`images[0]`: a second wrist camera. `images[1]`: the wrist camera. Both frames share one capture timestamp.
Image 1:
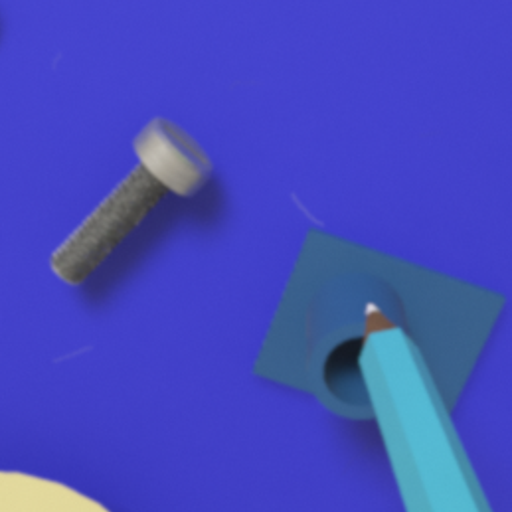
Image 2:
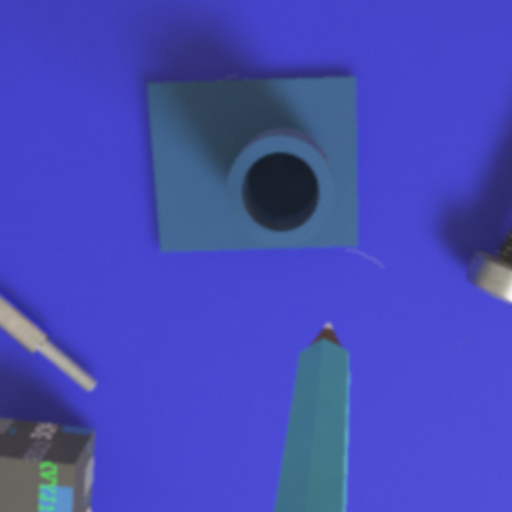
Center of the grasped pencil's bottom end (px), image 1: (370,306)
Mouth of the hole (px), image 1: (362,371)
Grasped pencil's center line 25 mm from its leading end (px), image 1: (389,357)
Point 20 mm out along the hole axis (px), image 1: (367,415)
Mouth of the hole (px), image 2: (280,192)
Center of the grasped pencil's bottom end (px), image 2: (328,325)
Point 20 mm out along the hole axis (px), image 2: (278,204)
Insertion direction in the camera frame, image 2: [0.00, -0.35, 0.94]
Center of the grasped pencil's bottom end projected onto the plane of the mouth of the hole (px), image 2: (326,300)
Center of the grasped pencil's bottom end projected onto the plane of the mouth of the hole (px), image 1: (363,261)

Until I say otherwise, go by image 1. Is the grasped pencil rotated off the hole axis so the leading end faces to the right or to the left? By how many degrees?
5 deg left

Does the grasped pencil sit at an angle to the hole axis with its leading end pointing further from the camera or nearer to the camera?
Further

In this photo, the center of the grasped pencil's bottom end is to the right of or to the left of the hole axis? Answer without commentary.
Right

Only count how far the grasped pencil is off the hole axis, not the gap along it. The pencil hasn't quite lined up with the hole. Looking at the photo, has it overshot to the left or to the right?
It has overshot to the right.

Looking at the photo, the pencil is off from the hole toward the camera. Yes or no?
Yes

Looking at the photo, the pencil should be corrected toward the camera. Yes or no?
No
